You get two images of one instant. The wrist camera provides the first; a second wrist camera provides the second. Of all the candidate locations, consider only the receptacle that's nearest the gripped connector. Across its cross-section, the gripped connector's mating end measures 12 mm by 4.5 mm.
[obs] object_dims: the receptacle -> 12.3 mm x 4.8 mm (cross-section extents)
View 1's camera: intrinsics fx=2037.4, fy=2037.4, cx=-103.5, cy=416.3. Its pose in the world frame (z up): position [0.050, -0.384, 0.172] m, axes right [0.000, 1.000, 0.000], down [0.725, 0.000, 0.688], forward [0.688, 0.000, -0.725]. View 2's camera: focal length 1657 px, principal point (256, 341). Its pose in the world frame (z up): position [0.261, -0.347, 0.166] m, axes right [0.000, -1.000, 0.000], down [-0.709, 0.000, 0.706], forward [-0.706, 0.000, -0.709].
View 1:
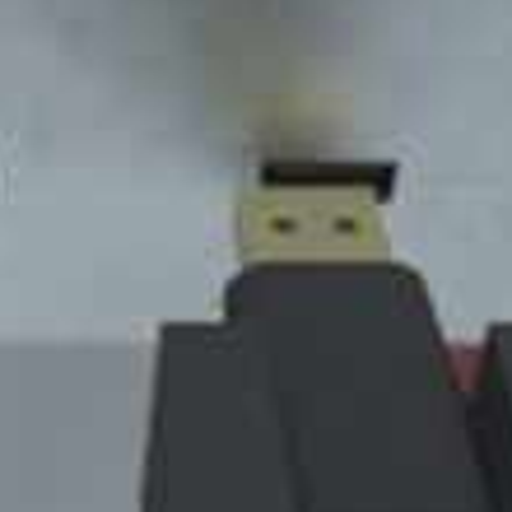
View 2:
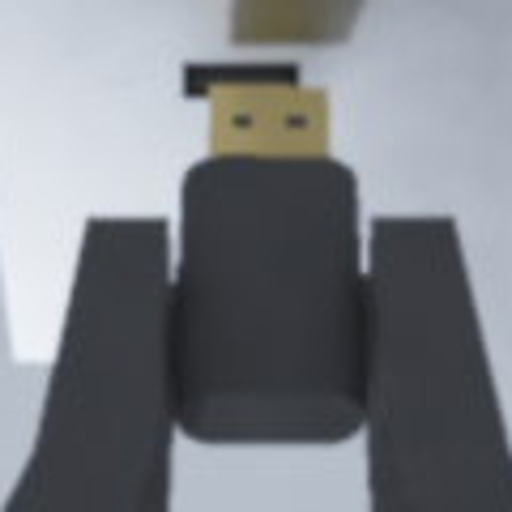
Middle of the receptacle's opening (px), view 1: (327, 182)
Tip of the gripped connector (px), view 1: (301, 208)
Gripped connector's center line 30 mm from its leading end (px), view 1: (360, 435)
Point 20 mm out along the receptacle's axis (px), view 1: (365, 329)
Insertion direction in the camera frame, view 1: [0.00, -0.69, 0.73]
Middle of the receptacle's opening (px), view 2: (240, 80)
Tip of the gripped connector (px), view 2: (269, 102)
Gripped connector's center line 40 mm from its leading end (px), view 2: (269, 401)
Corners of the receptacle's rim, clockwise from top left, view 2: (180, 61), (300, 61), (299, 99), (181, 99)
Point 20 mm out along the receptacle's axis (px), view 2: (239, 206)
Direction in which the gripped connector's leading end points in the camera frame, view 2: [0.00, -0.73, 0.68]
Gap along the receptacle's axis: 3.7 mm
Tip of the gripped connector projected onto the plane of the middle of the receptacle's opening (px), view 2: (268, 80)
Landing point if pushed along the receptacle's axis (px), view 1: (294, 182)
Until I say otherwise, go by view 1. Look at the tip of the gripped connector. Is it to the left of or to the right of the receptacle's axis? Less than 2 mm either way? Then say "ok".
Left
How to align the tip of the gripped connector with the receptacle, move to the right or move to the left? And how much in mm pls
Right, 2.8 mm
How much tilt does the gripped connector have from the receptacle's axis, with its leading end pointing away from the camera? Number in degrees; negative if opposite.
2.1
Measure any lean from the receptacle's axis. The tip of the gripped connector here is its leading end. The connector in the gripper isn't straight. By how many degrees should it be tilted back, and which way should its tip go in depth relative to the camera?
2.1°, tip toward the camera
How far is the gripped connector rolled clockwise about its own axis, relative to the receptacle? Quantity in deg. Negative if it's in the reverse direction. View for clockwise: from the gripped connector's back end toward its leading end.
0.0
